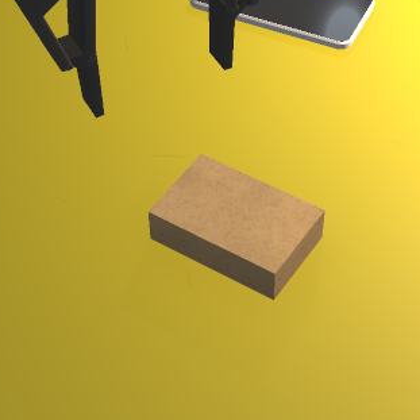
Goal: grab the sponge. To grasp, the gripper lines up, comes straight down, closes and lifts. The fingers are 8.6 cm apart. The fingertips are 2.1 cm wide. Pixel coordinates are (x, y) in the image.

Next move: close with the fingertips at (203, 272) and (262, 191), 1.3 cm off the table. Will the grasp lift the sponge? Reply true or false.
true
